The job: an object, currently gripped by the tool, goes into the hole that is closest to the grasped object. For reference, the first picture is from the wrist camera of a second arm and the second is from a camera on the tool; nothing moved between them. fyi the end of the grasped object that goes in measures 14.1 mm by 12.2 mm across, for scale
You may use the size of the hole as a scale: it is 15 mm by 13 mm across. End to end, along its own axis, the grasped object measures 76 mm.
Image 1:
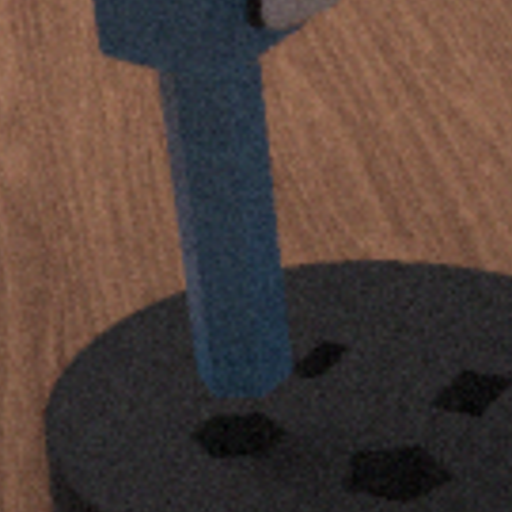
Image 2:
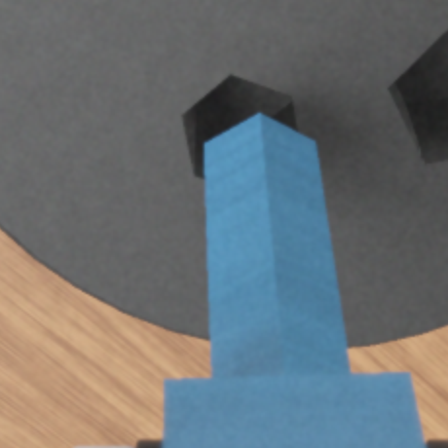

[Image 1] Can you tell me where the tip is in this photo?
[244, 372]
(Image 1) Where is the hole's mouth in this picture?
[238, 435]
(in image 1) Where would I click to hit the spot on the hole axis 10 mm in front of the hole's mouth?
[236, 375]
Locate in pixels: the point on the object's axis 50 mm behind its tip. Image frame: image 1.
[207, 59]
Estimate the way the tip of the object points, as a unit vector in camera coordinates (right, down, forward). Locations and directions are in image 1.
[0.12, 0.78, 0.62]
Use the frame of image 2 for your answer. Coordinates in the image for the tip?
[260, 171]
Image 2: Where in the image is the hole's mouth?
[242, 136]
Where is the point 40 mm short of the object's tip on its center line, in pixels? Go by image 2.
[278, 380]
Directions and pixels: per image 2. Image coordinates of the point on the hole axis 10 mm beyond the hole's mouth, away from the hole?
[243, 166]
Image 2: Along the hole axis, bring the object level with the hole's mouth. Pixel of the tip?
[258, 138]
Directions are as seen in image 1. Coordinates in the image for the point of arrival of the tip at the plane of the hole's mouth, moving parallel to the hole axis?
[247, 439]
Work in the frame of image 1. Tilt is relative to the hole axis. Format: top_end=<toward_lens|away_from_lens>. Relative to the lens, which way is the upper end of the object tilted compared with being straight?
top_end=toward_lens
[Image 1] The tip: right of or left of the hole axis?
right
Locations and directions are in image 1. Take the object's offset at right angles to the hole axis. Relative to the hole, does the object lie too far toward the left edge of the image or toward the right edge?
It lies too far toward the right edge.
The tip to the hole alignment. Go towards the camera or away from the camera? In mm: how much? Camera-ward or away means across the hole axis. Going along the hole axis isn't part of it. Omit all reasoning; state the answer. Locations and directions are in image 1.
away, 1.3 mm
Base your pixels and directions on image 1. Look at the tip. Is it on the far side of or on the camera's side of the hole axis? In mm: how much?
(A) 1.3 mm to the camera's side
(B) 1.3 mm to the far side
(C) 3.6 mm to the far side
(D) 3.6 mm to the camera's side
A
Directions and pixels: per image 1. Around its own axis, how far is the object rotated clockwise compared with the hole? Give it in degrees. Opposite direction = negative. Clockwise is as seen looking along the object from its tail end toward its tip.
+9
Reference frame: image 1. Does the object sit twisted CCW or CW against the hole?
It sits twisted 9° CW.
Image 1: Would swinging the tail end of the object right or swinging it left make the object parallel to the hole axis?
right
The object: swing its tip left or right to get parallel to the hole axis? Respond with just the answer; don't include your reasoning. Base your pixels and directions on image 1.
left
